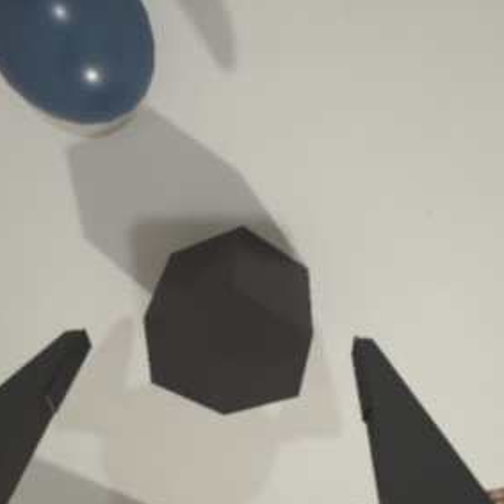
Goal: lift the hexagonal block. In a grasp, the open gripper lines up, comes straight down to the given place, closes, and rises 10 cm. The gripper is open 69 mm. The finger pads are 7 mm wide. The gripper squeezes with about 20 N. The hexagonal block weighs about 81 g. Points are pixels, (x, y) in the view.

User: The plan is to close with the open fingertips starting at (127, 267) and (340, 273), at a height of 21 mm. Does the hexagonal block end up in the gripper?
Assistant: No
